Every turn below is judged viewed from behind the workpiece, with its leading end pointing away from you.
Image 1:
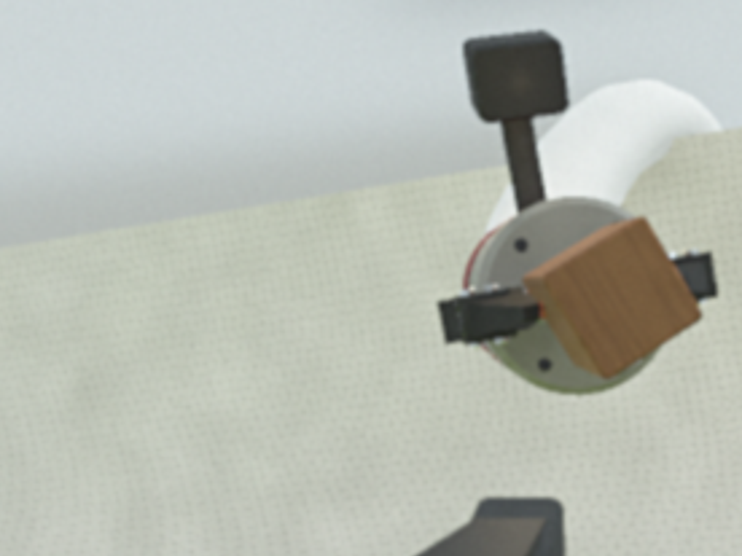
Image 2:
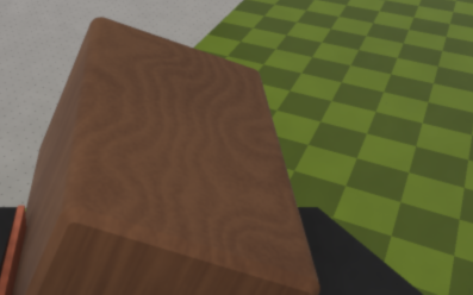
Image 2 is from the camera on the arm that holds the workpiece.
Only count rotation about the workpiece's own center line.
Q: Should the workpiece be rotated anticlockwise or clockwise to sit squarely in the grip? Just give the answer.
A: anticlockwise
